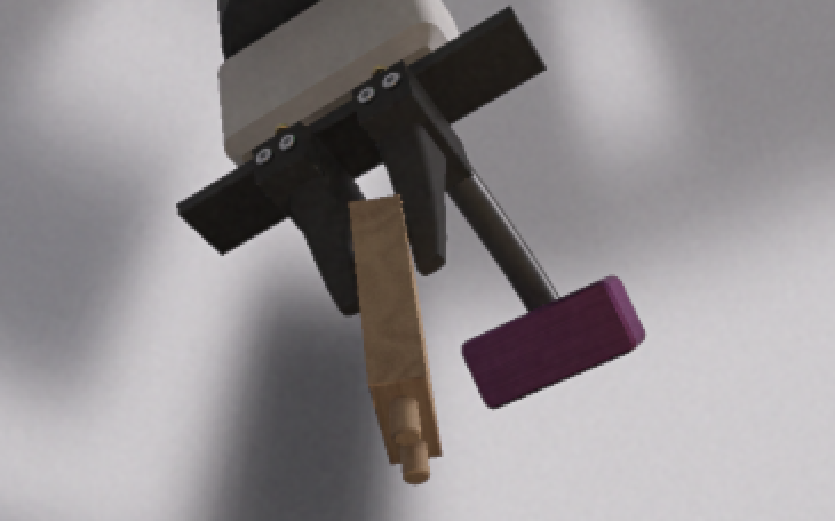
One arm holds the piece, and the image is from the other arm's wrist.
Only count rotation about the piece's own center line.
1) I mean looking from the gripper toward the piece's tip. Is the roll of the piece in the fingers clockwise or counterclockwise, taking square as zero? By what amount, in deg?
Counterclockwise, 22°
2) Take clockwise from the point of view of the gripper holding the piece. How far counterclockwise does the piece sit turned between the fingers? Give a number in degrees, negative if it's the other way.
22
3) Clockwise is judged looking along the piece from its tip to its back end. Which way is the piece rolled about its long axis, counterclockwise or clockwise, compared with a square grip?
Clockwise
